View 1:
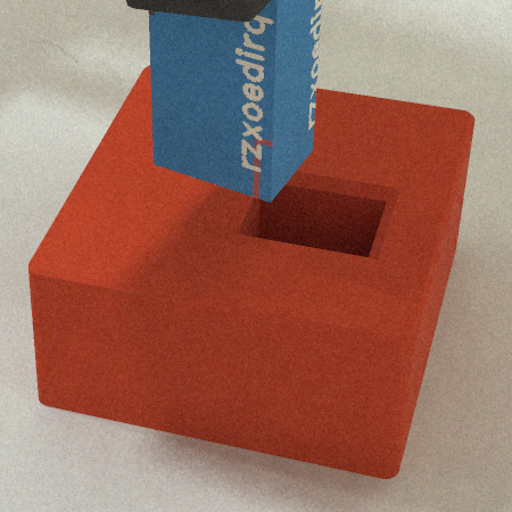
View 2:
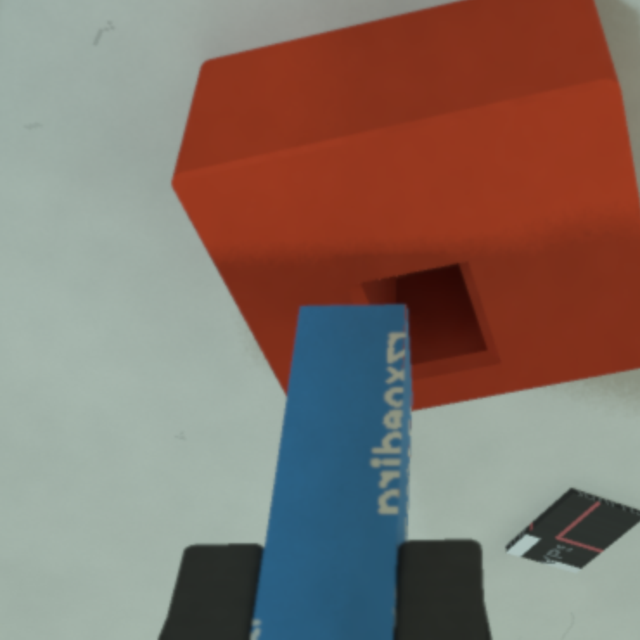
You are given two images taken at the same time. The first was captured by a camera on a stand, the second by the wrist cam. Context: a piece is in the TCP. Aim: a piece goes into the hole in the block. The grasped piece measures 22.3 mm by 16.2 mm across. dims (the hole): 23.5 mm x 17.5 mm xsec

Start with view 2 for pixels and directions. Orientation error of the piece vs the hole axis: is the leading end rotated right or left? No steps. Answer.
right
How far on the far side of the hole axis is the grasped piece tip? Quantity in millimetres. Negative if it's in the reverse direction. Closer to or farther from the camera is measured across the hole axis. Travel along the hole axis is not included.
-10
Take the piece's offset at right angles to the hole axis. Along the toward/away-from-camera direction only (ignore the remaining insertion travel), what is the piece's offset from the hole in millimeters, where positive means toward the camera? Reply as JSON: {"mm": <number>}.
{"mm": 10}
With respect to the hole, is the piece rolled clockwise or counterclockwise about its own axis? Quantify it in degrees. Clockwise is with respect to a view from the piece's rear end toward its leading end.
clockwise, 12.6°
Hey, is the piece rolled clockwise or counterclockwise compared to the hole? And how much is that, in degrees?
clockwise, 12.6°
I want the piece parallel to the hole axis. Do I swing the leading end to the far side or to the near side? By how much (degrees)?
far side, 0.6°
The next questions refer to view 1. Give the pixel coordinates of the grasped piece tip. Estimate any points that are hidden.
x=233, y=159
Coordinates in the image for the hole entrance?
x=313, y=209
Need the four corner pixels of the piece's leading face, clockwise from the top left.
x=200, y=120, x=308, y=153, x=268, y=202, x=158, y=166
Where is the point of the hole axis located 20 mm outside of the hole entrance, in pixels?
x=319, y=115
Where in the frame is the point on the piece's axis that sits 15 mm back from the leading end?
x=234, y=87
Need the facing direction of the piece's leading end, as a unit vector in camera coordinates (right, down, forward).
[0.04, 0.75, 0.66]
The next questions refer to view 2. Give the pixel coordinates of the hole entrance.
x=426, y=326
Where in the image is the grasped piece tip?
x=358, y=350
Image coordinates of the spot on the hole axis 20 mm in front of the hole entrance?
x=429, y=419
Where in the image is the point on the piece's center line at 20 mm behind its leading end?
x=349, y=458
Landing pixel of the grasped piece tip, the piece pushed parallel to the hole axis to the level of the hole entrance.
x=360, y=286
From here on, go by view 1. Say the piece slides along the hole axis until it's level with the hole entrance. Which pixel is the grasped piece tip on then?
x=231, y=224
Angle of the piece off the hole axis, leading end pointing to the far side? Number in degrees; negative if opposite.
2.5
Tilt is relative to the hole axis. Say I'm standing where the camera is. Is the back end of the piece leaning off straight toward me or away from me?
Toward
